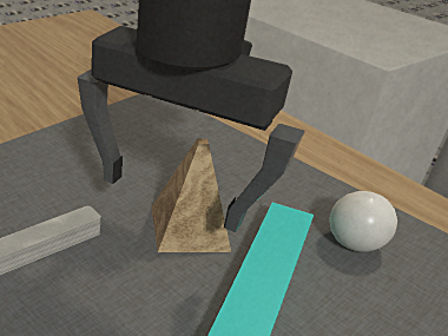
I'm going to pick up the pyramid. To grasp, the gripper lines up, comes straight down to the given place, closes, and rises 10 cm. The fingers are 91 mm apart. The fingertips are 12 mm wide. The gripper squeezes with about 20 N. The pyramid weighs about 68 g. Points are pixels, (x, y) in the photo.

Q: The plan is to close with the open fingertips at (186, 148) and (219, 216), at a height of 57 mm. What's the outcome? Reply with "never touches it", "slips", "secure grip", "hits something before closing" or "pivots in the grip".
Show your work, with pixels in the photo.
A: Way in: clear.
The fingers overlap it by 28 mm from their tips.
Width at the pads: 25 mm
Once gripped, the pads press on it about 15° from head-on.
Weight: about 68 g
Center of mass: (192, 205), 0 mm horizontally from the middle of where it's gripped
The pads can hold that.
Answer: secure grip
